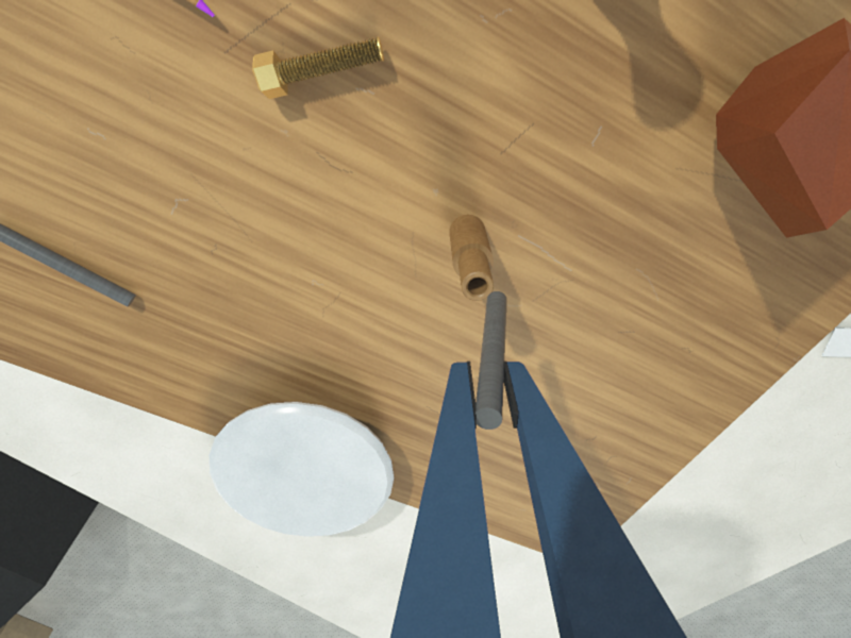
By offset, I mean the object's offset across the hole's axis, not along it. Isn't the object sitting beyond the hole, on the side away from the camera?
Yes
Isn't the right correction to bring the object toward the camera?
Yes
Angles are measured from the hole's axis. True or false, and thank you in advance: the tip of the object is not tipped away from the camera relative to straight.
False
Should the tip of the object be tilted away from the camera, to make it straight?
No
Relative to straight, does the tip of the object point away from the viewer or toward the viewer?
away
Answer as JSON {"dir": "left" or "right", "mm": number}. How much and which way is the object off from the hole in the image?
{"dir": "right", "mm": 5.2}
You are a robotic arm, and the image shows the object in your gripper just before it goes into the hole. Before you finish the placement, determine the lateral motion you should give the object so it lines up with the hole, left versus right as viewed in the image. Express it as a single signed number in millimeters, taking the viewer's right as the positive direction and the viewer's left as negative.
-5.2 mm
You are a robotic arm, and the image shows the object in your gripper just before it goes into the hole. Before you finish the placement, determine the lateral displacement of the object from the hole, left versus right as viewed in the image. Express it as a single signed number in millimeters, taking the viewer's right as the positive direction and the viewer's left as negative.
+5.2 mm
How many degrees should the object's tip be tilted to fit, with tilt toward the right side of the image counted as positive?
-8.3°
